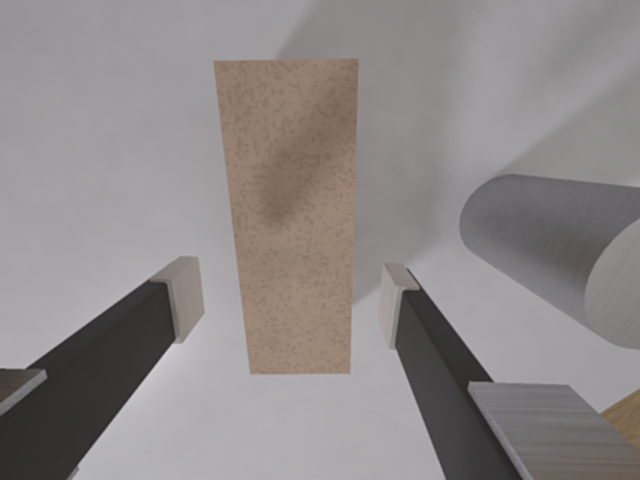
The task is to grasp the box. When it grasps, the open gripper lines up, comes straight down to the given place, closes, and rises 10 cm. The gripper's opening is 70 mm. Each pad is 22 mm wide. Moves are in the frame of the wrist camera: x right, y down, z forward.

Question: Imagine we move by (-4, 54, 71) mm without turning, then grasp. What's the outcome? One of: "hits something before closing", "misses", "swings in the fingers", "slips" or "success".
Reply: success
